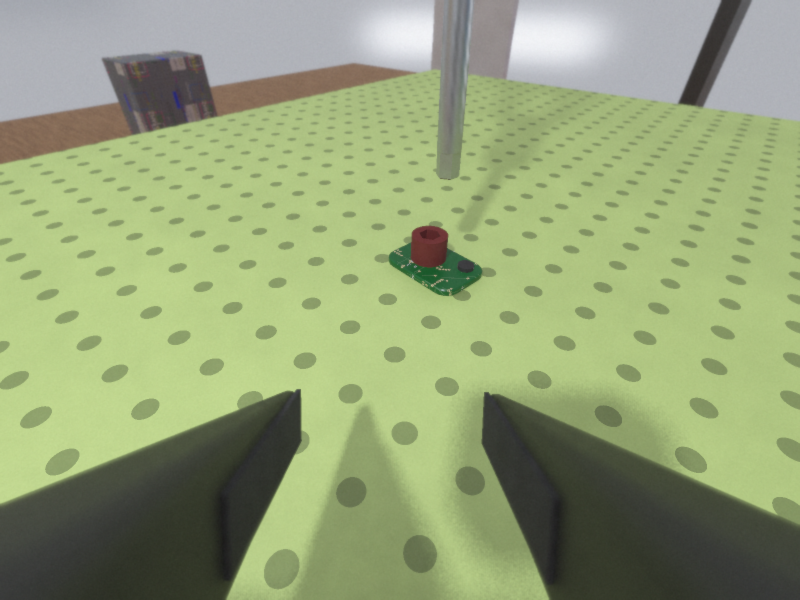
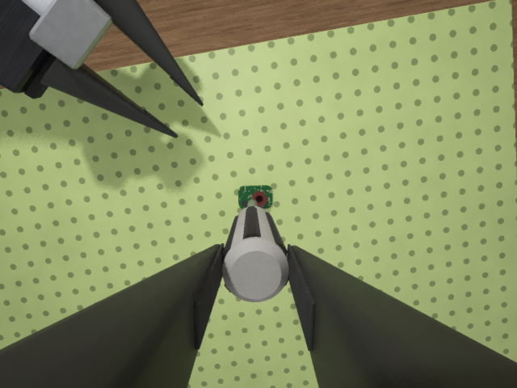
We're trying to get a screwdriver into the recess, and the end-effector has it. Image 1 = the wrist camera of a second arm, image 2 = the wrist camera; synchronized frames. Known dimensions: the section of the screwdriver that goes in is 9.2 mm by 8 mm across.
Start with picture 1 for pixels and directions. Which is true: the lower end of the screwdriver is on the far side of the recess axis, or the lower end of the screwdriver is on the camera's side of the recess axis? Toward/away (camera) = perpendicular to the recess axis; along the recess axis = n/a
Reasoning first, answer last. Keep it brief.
Tip at (447, 176), recess at (429, 234)
Gap along the axis ≈ 28.8 mm
Pushed straight in, it lands at (441, 240)
Its miss has a component of 5.6 px towards the camera
Scale that way ≈ 1.14 px/mm
Offset = 5.6 / 1.14 = 4.9 mm
Answer: camera's side
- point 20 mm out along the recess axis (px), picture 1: (432, 191)
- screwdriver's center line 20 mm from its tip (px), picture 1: (451, 121)
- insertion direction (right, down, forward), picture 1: [-0.01, 0.78, 0.63]
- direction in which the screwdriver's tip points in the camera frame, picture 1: [0.01, 0.79, 0.61]
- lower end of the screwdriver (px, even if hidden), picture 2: (252, 203)
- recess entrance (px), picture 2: (259, 199)
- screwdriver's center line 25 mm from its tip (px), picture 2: (252, 207)
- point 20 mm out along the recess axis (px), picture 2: (259, 202)
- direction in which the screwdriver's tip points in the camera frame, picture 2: [-0.04, -0.12, 0.99]
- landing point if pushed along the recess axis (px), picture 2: (252, 199)
